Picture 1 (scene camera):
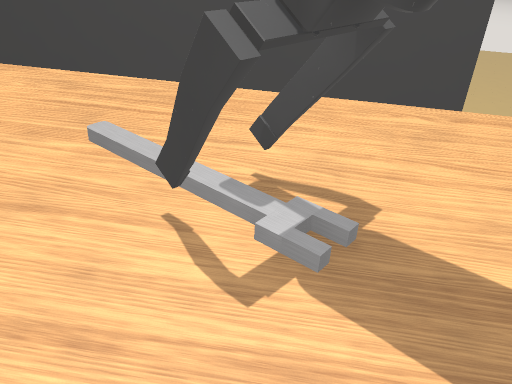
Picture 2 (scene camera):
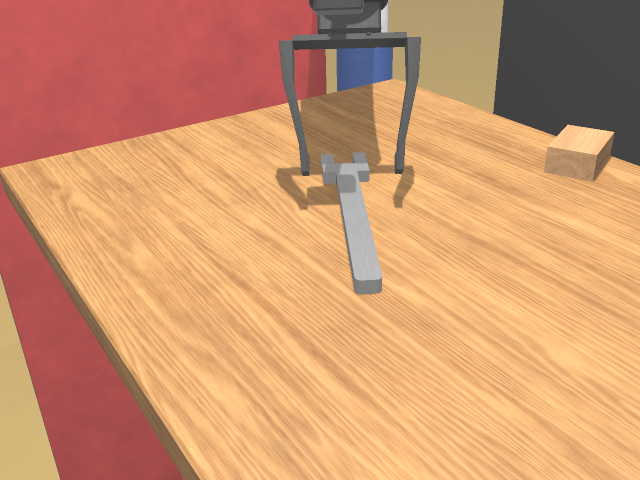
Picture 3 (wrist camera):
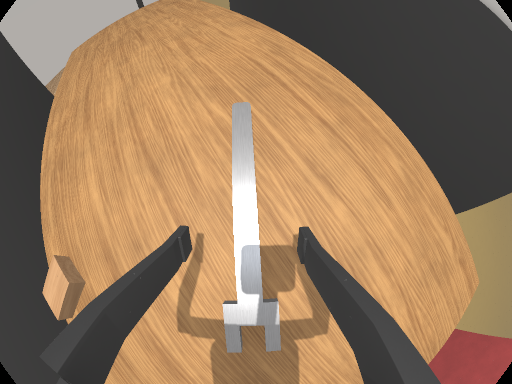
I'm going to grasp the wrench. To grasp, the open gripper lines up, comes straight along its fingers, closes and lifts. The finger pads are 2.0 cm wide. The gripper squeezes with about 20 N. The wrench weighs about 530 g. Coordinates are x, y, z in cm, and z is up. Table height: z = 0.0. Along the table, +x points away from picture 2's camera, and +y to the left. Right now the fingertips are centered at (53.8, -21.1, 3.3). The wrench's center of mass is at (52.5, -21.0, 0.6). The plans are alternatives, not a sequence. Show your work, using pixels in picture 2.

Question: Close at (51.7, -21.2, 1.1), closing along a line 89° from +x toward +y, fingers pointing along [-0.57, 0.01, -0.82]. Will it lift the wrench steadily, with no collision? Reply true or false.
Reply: Open fingertips: (310, 205) and (398, 203)
Their height above the table: 1.1 cm
Way in: clear.
The fingers overlap it by 0.8 cm from their tips.
Width at the pads: 2.0 cm
Once gripped, the pads press on it about 5° from head-on.
Weight: about 530 g
Center of mass: (352, 206)
The pads can hold that.
Answer: true

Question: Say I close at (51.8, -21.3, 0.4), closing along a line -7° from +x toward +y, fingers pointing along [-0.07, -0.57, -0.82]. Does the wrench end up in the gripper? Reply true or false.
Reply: Open fingertips: (351, 232) and (359, 192)
Their height above the table: 0.4 cm
Way in: a finger hits the wrench at (342, 182).
Answer: false

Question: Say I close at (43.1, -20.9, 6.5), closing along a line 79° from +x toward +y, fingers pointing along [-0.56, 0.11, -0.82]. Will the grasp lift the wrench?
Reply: Open fingertips: (303, 187) and (407, 193)
Their height above the table: 6.5 cm
Way in: clear.
Between the pads: nothing. They close 5.8 cm short of it.
Answer: No
